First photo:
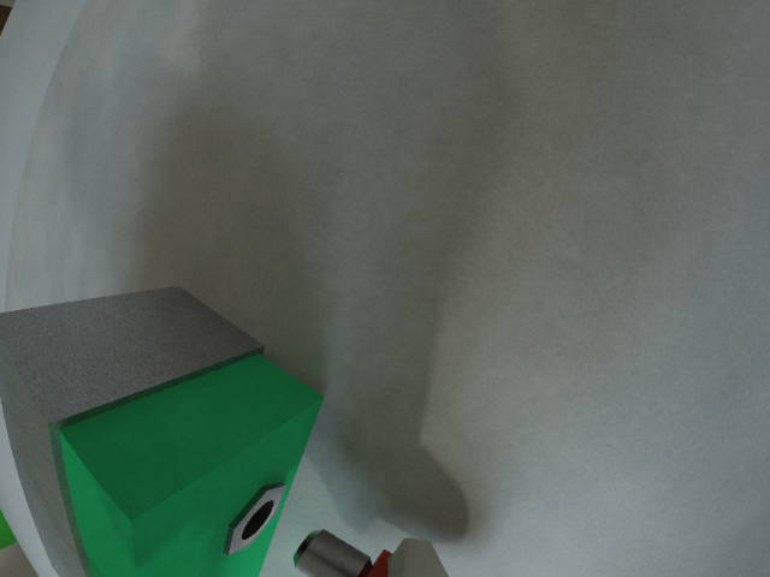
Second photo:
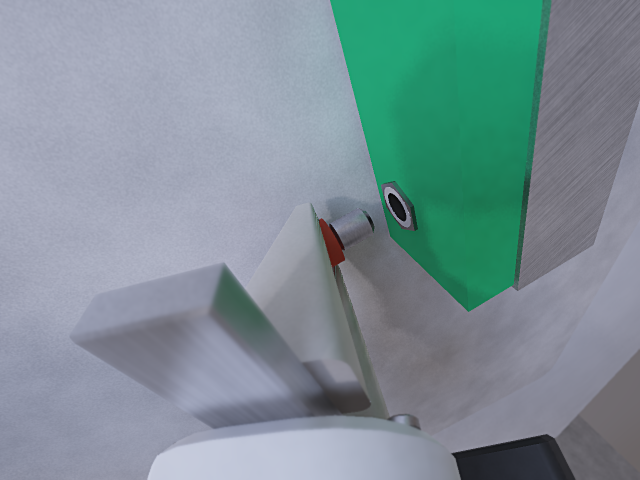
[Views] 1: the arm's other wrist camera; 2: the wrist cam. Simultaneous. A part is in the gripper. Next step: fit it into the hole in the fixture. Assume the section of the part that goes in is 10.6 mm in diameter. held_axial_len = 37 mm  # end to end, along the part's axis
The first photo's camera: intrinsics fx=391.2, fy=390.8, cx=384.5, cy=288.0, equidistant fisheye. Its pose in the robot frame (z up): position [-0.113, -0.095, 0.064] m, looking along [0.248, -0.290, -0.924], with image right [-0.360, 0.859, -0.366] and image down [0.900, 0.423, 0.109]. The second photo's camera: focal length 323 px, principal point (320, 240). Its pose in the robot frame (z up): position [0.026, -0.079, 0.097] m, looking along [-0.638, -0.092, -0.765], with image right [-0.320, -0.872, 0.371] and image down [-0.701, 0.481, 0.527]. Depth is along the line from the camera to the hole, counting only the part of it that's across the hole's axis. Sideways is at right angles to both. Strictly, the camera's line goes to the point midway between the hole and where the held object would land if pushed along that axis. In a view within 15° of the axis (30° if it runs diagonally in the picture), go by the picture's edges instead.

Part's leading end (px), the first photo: (303, 544)
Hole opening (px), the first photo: (258, 520)
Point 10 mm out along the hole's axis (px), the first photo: (297, 548)
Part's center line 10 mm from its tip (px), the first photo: (345, 571)
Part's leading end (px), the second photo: (368, 219)
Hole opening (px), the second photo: (397, 207)
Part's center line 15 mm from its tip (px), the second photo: (330, 240)
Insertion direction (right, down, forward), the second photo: [0.87, -0.48, 0.09]
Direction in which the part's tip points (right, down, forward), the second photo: [0.87, -0.48, 0.09]
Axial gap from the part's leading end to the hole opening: 10.4 mm
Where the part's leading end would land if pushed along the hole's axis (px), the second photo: (394, 205)
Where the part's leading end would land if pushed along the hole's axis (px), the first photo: (262, 515)

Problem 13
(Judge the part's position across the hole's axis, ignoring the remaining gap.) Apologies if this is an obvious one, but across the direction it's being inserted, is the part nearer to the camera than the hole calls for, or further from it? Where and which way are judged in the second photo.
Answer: further

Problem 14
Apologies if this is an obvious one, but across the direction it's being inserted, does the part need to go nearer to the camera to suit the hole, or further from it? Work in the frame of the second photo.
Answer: nearer
